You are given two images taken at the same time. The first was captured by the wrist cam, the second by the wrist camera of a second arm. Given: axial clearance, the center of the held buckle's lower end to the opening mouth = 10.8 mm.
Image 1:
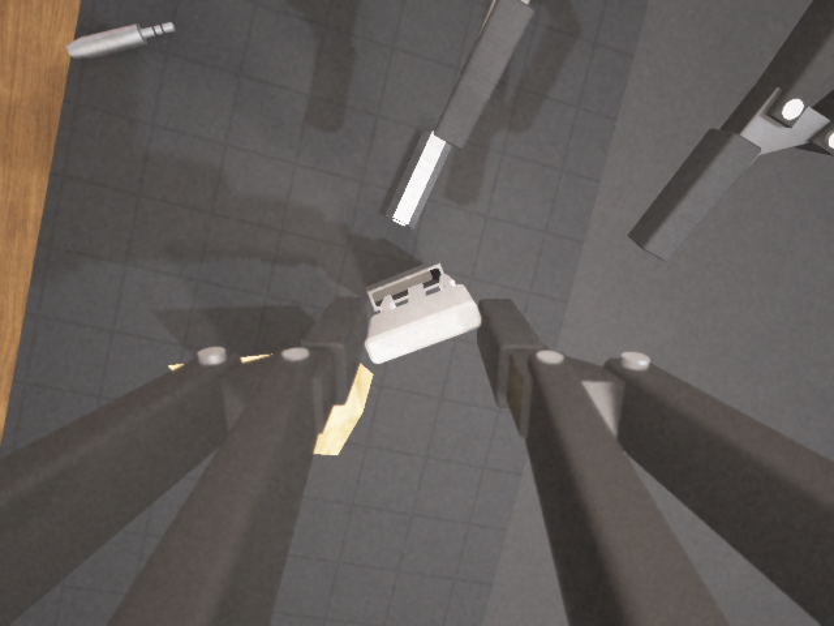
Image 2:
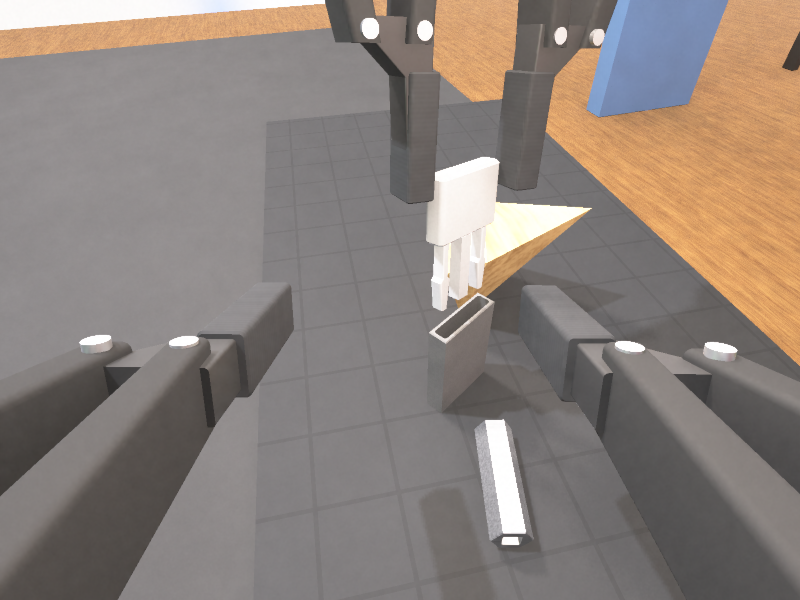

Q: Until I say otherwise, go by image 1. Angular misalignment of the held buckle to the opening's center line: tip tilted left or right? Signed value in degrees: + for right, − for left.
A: 5.2
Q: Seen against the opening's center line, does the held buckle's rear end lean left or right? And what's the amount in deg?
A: 5.2 degrees left
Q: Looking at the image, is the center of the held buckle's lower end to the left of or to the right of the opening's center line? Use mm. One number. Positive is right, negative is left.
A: 2.4
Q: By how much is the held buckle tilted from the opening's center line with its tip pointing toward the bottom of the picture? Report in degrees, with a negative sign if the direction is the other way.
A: -10.5
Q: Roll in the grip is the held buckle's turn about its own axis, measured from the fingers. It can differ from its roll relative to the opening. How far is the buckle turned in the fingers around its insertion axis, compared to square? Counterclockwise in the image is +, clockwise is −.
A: 20.9°
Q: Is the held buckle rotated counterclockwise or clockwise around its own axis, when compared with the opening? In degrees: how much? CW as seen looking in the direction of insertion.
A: 0.1 degrees counterclockwise
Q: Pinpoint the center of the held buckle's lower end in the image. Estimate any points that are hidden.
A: (417, 291)
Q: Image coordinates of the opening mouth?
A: (407, 287)
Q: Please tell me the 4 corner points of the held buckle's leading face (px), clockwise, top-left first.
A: (383, 296), (446, 273), (450, 285), (388, 308)
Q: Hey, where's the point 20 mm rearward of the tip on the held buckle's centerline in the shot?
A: (419, 305)
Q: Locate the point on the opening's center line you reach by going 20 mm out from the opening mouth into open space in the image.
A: (413, 289)
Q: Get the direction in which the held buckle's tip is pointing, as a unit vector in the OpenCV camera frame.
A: [-0.03, -0.28, 0.96]
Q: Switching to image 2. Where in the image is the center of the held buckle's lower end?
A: (458, 296)
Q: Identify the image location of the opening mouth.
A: (462, 316)
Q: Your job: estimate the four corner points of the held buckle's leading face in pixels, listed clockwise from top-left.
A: (432, 306), (472, 282), (482, 286), (442, 311)
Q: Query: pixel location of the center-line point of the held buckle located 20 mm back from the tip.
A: (460, 248)
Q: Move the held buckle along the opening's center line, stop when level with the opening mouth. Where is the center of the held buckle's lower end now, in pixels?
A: (456, 316)
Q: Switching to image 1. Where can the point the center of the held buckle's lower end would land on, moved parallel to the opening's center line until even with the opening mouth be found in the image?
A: (413, 289)
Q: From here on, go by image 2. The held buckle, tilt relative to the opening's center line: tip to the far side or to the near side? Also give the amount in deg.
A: 11.6 degrees to the near side
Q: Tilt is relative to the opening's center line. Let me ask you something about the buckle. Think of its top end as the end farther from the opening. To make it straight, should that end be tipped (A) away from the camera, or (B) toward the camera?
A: B
